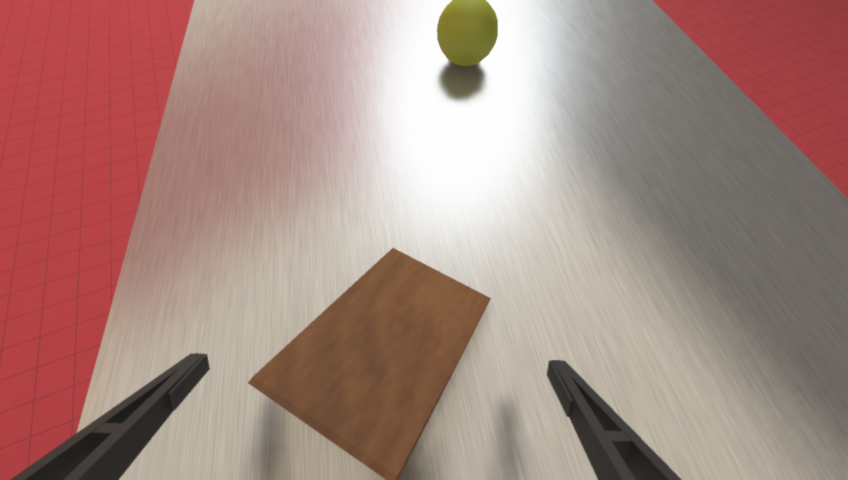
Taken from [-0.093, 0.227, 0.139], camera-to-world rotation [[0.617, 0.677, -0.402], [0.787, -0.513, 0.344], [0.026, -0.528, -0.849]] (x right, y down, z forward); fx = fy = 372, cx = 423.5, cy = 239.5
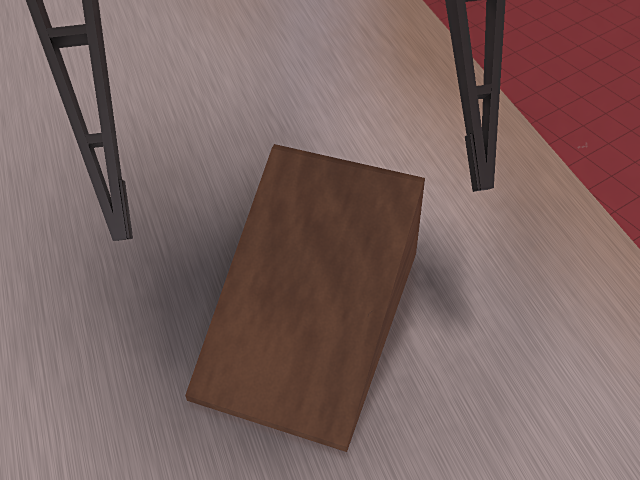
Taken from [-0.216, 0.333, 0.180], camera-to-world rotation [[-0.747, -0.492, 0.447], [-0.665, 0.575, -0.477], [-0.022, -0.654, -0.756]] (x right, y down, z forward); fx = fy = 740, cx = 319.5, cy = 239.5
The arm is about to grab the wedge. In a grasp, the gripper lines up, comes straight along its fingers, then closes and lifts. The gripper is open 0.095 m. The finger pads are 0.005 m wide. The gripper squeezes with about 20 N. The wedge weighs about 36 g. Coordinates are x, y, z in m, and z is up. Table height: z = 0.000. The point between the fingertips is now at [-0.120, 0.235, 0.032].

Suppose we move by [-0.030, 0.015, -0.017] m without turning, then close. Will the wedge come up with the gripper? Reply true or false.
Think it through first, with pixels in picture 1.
Open fingertips: [239, 280] and [499, 286]
Their height above the table: 0.014 m
Way in: clear.
The fingers overlap it by 0.011 m from their tips.
They meet a corner or a slope.
That's too steep for friction to hold.
Answer: false

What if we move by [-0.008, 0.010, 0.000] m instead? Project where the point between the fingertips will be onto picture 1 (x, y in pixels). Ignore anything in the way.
[390, 322]

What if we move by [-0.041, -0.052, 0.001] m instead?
[138, 359]

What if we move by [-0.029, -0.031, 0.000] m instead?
[232, 349]

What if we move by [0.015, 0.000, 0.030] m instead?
[410, 388]

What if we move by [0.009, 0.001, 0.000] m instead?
[402, 388]
